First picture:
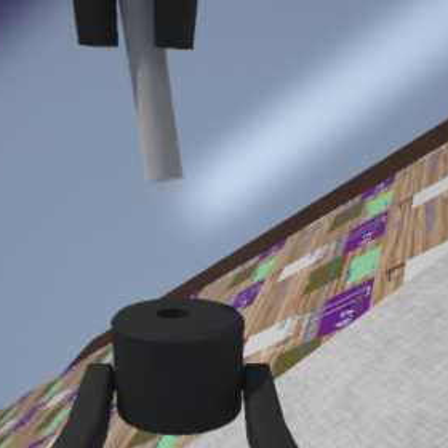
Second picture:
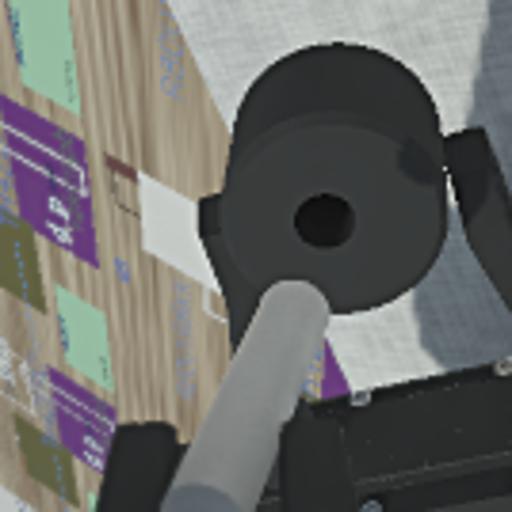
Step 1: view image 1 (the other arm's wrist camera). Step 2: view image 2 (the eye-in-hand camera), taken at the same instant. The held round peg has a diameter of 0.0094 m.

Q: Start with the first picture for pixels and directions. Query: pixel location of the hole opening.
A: (173, 313)

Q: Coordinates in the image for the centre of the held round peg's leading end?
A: (165, 180)

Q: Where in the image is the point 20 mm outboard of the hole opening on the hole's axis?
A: (171, 237)

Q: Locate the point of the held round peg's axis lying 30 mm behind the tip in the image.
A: (145, 48)

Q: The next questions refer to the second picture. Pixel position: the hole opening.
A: (325, 221)

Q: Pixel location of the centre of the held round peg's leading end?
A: (295, 311)

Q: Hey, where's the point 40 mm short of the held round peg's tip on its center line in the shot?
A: (219, 483)

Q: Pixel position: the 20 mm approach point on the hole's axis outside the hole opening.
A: (321, 290)

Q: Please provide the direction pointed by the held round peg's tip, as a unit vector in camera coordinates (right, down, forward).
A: [0.22, -0.59, 0.78]

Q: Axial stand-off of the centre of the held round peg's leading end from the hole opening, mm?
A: 33.4 mm

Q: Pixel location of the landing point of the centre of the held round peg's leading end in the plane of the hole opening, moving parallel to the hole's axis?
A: (304, 191)

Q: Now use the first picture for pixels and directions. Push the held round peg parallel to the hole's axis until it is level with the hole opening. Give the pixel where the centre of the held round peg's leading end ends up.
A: (168, 307)

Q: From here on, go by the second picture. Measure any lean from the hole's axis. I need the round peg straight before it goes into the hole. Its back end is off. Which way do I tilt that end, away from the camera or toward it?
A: Away from the camera.

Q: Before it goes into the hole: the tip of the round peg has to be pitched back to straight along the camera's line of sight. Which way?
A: Toward the lens

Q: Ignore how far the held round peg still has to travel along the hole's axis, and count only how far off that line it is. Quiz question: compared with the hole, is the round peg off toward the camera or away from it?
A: Toward it

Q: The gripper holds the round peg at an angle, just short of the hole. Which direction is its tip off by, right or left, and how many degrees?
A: Right, 10 degrees

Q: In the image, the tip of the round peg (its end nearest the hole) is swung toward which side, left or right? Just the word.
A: right

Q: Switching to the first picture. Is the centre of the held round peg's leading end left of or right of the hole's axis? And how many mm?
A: left, 1.3 mm

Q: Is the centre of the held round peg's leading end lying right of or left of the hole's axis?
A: left
